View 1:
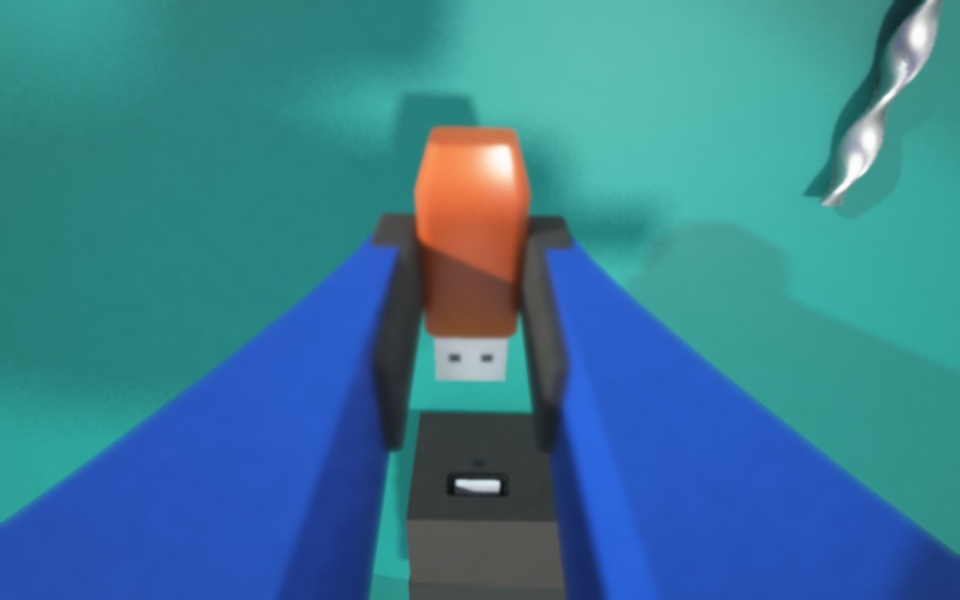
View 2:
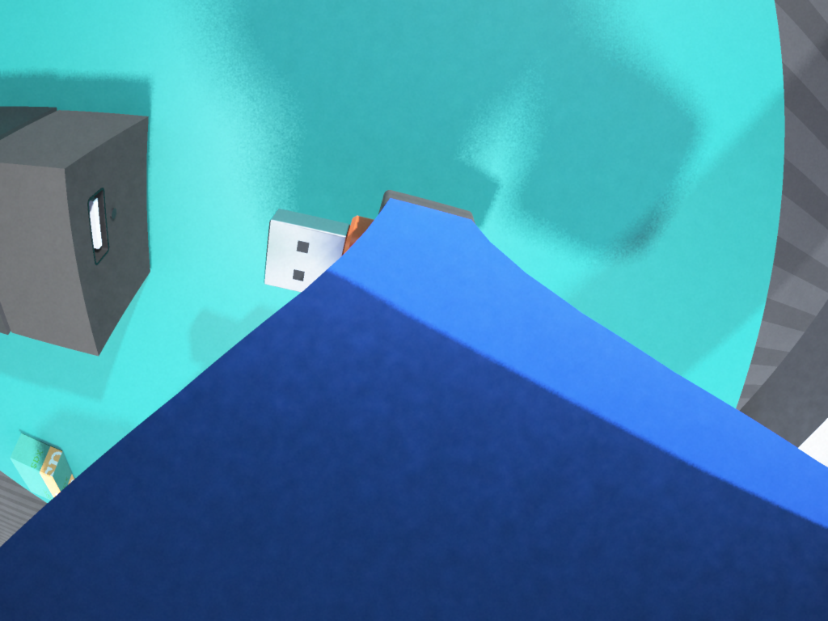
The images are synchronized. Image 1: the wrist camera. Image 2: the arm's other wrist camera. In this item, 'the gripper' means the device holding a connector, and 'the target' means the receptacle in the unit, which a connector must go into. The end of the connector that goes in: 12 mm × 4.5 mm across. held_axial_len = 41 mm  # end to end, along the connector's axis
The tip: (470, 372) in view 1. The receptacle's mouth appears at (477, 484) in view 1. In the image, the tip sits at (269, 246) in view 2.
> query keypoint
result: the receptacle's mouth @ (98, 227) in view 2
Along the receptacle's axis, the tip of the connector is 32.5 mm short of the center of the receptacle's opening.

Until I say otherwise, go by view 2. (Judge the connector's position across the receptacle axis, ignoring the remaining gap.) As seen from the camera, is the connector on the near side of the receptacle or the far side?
near
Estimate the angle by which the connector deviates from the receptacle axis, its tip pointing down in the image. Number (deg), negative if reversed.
-2
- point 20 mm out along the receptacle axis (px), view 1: (481, 418)
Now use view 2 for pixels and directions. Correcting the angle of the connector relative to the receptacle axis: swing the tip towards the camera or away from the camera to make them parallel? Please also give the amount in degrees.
5° towards
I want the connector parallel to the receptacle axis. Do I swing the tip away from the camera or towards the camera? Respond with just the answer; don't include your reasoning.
towards
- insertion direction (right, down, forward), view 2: [-0.95, -0.17, -0.26]
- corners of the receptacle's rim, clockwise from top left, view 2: (88, 201), (102, 188), (108, 249), (96, 264)
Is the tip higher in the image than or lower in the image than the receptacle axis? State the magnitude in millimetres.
1.6 mm higher
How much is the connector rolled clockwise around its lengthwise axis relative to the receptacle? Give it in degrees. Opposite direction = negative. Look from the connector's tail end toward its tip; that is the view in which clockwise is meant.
0
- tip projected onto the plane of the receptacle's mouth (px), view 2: (95, 216)
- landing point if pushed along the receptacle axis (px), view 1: (466, 487)
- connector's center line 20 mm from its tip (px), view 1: (471, 279)
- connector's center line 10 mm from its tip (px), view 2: (329, 260)
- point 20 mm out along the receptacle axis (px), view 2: (198, 244)
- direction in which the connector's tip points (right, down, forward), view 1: [-0.02, 0.79, 0.61]
